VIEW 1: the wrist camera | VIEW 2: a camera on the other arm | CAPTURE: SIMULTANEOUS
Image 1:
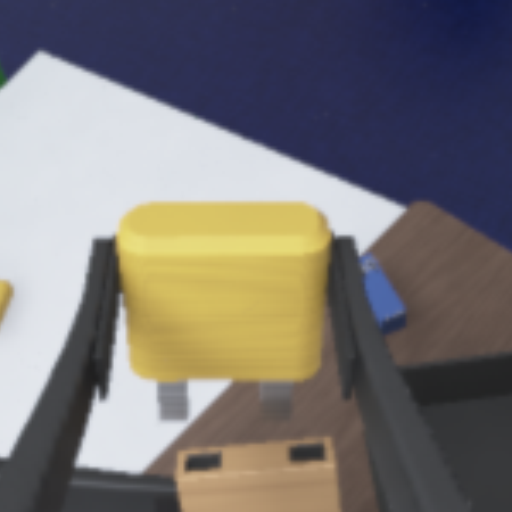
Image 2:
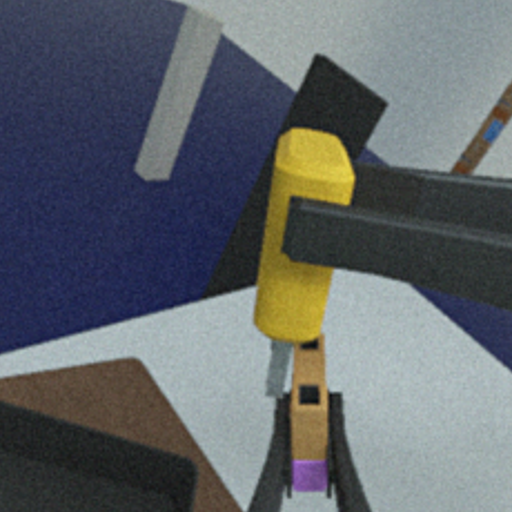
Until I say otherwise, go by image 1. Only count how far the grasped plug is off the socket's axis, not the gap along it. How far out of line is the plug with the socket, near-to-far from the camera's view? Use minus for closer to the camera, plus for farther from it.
+9 mm
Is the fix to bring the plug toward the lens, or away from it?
Toward the lens, 9 mm.
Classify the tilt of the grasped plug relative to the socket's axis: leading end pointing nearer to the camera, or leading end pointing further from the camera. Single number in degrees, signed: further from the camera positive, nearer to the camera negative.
+11
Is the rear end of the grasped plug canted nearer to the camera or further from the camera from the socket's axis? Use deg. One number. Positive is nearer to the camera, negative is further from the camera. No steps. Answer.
+11
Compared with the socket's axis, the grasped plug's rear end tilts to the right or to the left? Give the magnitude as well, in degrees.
Right, 6°
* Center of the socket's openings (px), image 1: [254, 457]
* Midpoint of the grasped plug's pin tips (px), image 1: [224, 416]
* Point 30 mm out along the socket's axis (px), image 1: [237, 338]
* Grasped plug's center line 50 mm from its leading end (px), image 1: [223, 234]
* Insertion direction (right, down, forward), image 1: [0.14, 0.90, 0.40]
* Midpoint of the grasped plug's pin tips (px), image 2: [275, 367]
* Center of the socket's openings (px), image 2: [309, 367]
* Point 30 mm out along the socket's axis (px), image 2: [309, 265]
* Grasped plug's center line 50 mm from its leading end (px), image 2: [312, 164]
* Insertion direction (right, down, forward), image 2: [0.00, 0.79, 0.61]
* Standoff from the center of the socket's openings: 5 mm
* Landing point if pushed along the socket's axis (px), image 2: [276, 381]
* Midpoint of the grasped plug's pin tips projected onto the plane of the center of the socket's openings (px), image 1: [227, 432]
